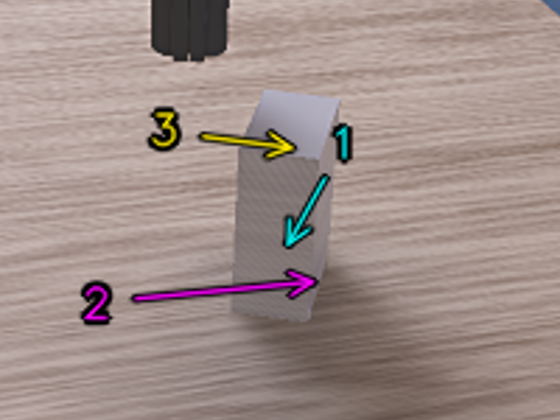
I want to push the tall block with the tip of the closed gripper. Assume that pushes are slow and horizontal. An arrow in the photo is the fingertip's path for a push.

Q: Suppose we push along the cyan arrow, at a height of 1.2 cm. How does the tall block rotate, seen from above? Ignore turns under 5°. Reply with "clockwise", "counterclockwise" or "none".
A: none
